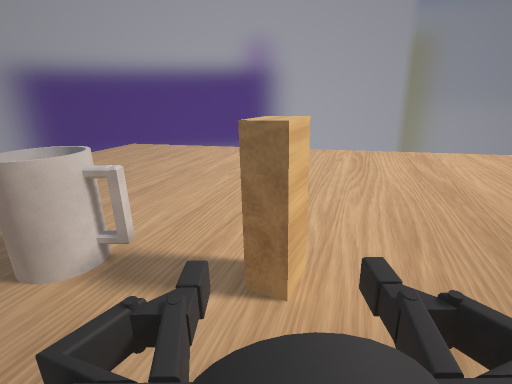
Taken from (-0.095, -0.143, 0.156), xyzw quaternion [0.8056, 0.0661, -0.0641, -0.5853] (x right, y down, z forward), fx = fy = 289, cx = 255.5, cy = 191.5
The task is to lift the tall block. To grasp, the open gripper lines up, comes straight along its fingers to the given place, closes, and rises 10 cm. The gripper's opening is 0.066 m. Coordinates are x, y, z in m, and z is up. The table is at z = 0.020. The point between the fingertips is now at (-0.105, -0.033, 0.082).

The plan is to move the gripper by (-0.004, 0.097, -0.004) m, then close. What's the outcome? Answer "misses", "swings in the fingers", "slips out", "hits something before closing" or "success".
hits something before closing

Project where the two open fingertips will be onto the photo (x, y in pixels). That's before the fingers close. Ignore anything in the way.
(247, 206) and (334, 204)
